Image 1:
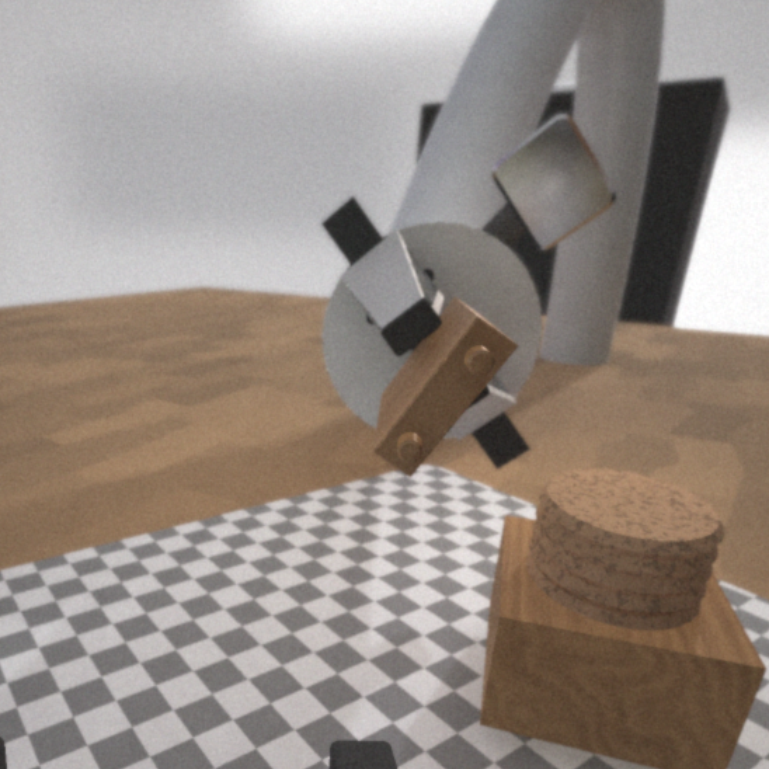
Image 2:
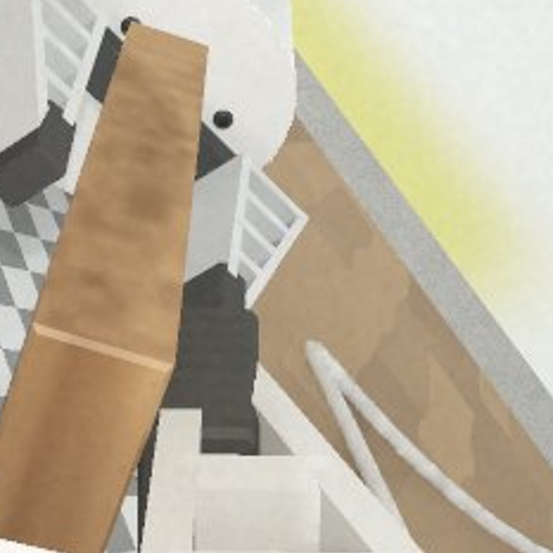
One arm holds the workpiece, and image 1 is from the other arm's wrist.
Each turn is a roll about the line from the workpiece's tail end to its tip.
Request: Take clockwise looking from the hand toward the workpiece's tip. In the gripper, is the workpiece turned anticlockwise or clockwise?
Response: Clockwise

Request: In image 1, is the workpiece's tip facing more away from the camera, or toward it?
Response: Toward

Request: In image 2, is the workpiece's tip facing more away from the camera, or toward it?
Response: Away
